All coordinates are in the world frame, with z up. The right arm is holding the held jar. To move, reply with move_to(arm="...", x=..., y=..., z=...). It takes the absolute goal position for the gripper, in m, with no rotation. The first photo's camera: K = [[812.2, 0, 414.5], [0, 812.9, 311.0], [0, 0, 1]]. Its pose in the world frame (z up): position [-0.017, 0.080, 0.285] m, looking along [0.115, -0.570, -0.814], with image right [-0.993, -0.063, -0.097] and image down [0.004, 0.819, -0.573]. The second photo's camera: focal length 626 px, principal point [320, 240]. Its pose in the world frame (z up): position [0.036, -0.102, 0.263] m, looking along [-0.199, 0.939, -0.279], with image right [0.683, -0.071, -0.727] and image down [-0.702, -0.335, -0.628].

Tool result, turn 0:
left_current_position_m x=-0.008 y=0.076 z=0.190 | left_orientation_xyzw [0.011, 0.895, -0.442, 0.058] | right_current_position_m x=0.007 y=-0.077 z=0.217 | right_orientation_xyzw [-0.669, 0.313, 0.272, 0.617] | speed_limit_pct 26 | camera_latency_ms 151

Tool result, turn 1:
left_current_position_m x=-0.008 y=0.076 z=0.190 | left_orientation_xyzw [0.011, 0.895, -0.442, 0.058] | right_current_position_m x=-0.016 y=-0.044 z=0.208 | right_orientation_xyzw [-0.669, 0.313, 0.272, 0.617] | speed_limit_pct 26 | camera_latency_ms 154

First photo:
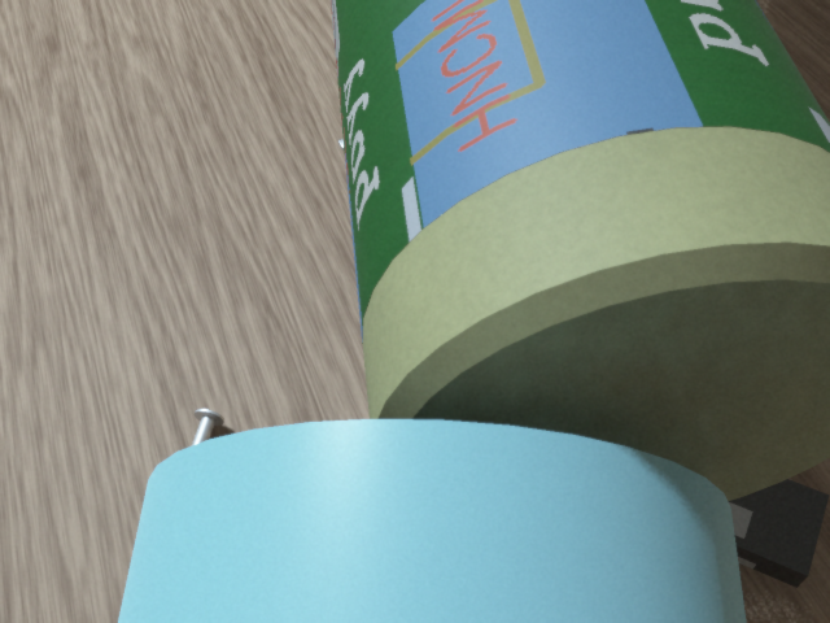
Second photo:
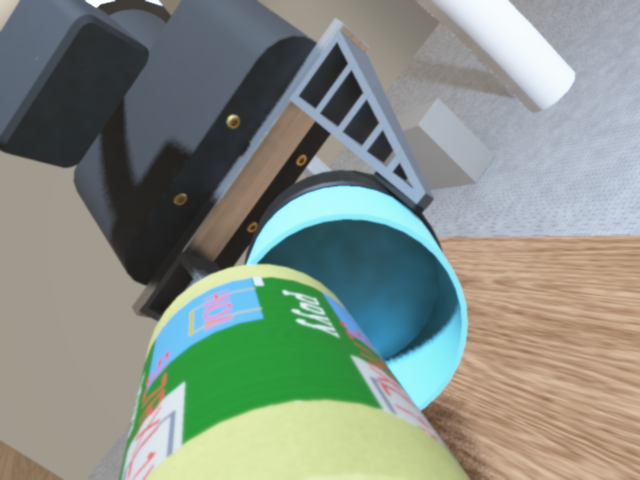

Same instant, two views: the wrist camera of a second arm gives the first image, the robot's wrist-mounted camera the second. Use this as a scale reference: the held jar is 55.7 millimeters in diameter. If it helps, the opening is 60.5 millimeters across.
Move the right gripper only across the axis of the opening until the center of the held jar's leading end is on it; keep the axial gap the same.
move_to(arm="right", x=0.006, y=-0.045, z=0.196)
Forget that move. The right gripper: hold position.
move_to(arm="right", x=-0.016, y=-0.044, z=0.208)
